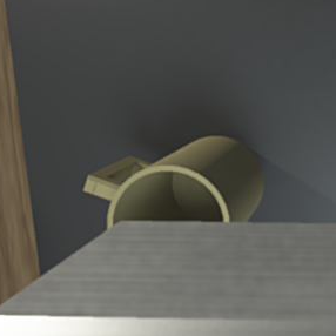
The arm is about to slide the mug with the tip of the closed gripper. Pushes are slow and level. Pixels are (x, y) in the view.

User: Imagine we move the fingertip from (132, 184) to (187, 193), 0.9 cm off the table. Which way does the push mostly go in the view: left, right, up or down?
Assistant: right

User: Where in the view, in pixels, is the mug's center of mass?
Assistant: (192, 195)

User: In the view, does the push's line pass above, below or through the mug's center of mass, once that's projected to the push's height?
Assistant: Below it

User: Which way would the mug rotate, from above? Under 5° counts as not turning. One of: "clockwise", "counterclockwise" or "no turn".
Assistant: counterclockwise
